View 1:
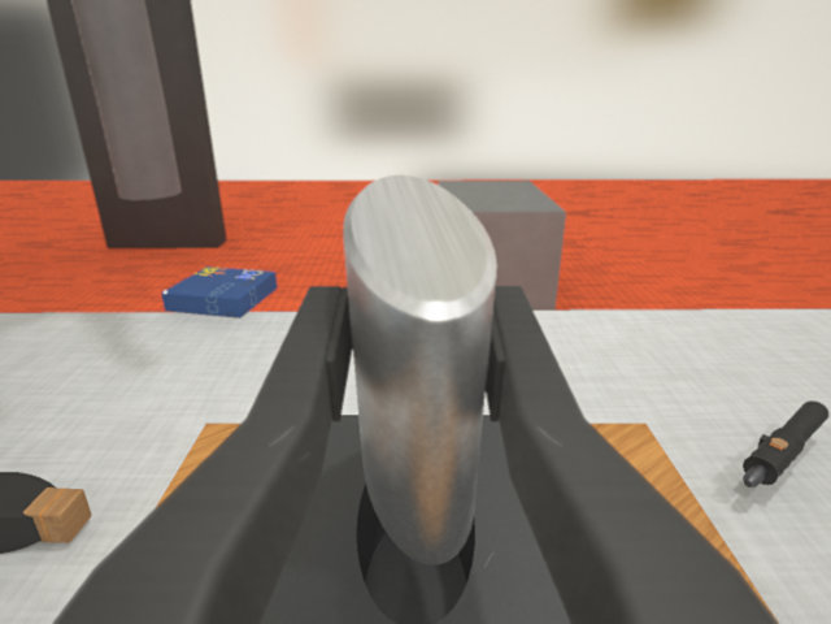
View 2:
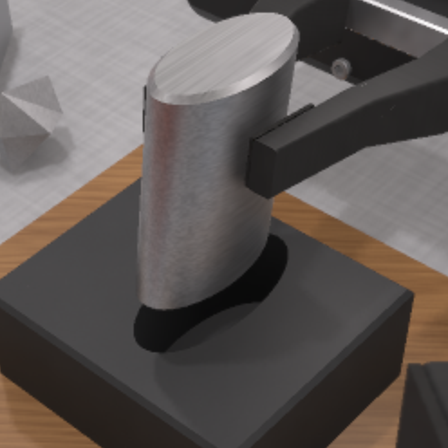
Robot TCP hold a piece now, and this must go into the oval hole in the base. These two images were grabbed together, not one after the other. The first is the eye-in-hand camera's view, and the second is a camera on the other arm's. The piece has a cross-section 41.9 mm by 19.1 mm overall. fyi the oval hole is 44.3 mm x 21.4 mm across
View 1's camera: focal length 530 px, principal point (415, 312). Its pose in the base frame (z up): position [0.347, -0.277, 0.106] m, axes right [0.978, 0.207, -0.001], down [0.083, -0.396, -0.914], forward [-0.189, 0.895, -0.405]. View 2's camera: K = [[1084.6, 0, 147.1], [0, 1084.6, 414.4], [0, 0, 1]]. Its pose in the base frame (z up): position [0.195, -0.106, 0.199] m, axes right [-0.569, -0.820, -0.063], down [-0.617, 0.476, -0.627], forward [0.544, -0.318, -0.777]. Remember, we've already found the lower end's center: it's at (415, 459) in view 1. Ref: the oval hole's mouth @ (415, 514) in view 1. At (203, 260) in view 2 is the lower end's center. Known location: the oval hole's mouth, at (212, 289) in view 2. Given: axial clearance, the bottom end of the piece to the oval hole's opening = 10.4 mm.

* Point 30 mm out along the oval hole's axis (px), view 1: (415, 372)
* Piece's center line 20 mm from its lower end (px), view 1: (415, 374)
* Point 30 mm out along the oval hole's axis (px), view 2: (210, 179)
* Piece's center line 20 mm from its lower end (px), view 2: (213, 177)
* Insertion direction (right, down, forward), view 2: [0.06, 0.63, 0.78]
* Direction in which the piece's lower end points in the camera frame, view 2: [-0.05, 0.72, 0.70]
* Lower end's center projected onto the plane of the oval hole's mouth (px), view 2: (204, 296)
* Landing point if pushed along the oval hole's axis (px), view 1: (415, 503)
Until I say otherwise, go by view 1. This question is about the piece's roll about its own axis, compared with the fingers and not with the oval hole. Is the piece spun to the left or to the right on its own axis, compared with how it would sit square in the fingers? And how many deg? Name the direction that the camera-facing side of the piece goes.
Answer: 9° right
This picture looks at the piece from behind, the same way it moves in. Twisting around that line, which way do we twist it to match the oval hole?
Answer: Clockwise.
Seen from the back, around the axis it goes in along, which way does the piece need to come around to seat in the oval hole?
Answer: Clockwise
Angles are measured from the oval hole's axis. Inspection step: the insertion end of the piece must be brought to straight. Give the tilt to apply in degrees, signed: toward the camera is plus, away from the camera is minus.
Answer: 10°
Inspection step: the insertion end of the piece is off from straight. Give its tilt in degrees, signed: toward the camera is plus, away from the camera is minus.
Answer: -10°
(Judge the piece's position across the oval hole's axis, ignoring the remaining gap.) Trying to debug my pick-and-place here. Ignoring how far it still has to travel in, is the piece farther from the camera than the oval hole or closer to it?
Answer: Farther
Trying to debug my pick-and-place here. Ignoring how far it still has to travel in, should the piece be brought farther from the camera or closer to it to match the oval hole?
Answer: Closer
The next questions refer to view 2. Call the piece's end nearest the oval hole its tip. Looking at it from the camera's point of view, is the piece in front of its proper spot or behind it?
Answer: front
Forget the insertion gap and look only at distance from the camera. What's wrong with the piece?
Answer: Too close to the camera.
